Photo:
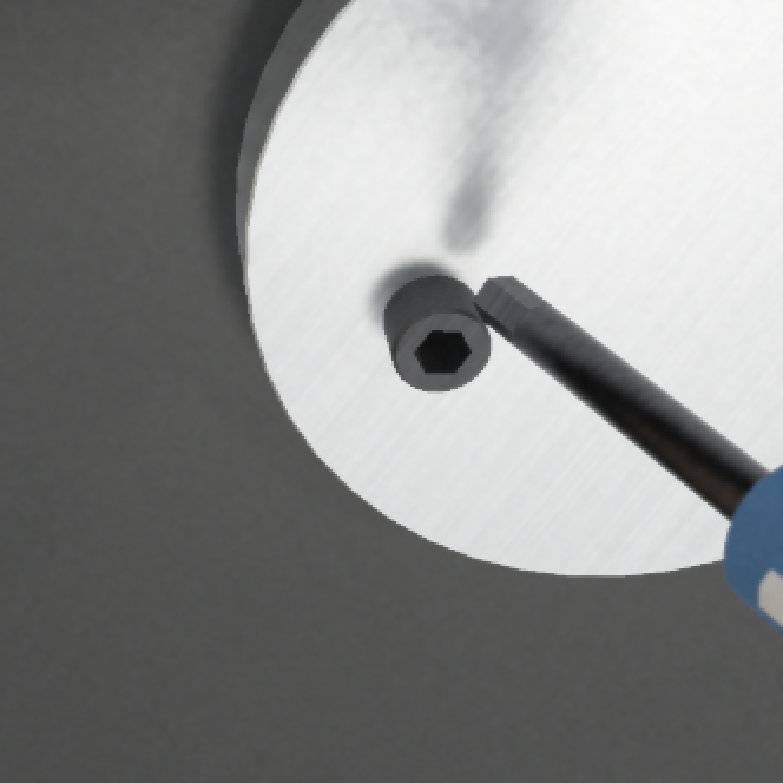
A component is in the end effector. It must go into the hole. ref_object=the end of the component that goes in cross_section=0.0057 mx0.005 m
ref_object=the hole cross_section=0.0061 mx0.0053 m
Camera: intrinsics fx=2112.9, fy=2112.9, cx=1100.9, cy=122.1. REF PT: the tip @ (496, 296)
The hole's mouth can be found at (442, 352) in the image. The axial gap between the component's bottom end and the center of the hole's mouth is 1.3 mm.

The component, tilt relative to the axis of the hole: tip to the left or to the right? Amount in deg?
17 degrees left
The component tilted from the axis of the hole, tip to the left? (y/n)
yes
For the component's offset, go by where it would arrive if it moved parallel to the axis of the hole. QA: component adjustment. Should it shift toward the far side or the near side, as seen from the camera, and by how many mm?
Far side, 5.3 mm
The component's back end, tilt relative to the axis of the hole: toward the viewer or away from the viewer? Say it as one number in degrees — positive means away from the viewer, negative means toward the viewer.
0
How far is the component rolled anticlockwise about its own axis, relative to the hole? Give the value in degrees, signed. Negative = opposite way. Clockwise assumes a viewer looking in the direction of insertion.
-1
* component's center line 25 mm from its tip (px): (611, 387)
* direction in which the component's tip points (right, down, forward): [-0.65, -0.30, 0.70]
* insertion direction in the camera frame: [-0.41, -0.41, 0.82]
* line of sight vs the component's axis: 34 degrees
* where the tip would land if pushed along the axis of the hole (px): (493, 291)
